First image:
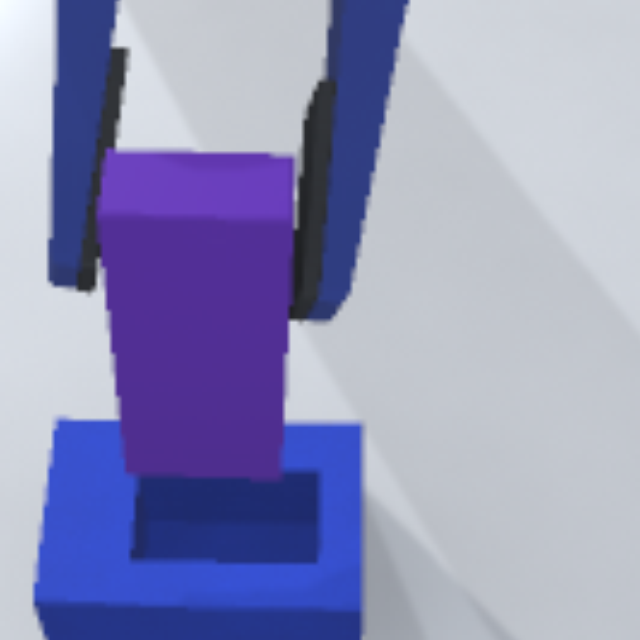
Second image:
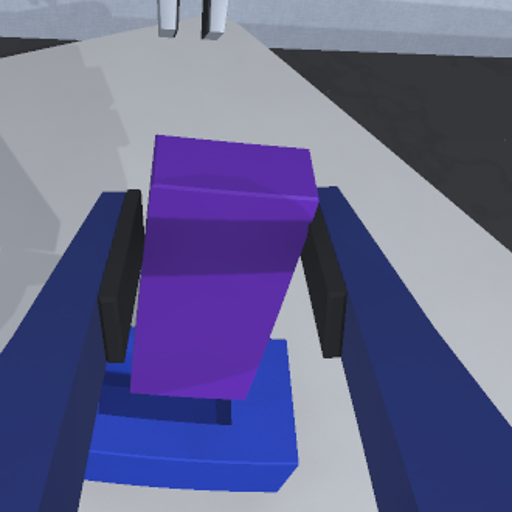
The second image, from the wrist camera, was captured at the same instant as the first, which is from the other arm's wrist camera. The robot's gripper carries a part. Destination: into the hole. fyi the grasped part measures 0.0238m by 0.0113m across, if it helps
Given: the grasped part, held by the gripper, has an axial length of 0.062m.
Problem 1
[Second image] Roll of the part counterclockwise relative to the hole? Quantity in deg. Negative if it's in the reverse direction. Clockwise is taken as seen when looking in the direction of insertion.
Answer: 0
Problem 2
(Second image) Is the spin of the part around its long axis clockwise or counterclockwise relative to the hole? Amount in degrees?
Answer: 0°
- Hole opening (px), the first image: (226, 515)
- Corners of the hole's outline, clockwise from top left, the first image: (138, 467), (319, 470), (318, 563), (130, 560)
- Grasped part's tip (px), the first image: (205, 447)
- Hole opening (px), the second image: (166, 387)
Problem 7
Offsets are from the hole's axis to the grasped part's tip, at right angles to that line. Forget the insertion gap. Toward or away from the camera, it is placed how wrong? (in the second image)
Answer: Too much toward the camera
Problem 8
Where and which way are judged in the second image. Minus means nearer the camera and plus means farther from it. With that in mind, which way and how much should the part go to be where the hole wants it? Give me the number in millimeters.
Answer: +3 mm
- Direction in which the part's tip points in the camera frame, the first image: [-0.01, 0.64, 0.77]
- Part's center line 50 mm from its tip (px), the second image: (223, 220)
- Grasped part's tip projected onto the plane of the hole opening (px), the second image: (178, 404)
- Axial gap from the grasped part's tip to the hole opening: 0.014 m
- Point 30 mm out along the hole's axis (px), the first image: (217, 415)
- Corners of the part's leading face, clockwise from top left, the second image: (133, 348), (242, 356), (244, 400), (129, 393)
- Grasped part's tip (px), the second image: (187, 375)
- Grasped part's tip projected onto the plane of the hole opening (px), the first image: (209, 493)
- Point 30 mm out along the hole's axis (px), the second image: (185, 319)
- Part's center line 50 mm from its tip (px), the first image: (199, 244)
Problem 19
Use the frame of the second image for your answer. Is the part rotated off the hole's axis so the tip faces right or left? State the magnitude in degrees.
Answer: Right, 2°
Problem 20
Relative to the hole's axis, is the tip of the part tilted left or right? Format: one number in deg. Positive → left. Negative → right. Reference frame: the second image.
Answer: -2
